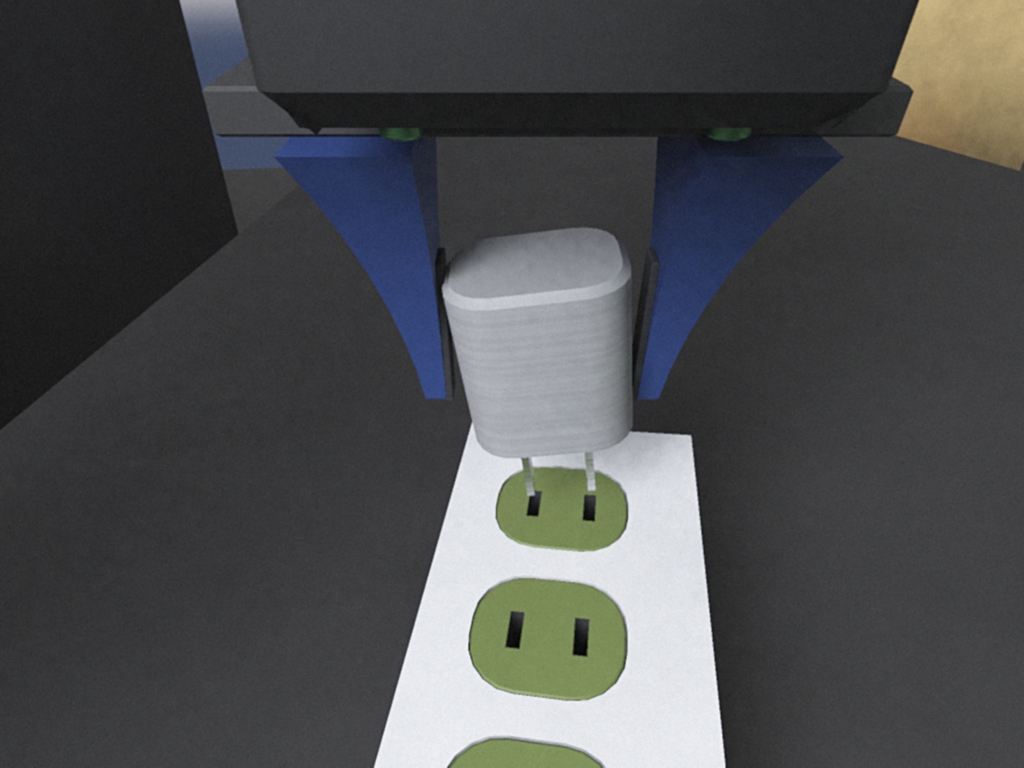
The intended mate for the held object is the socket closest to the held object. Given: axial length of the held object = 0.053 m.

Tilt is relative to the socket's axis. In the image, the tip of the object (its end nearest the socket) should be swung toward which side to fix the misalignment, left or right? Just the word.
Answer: left
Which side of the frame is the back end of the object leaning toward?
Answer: Left
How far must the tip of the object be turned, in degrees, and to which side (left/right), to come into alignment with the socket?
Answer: 4 degrees, left
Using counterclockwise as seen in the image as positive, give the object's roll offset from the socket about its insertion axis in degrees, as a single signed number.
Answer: 8
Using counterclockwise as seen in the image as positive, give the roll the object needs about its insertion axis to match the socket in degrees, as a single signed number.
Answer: -8
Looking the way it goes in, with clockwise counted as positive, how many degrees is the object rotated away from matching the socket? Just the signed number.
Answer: -8
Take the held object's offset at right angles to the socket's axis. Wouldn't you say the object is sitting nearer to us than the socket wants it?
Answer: Yes
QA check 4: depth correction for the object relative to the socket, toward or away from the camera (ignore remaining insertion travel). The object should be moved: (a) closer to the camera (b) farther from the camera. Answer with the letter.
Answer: b
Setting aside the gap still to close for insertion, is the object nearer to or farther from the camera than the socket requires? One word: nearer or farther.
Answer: nearer
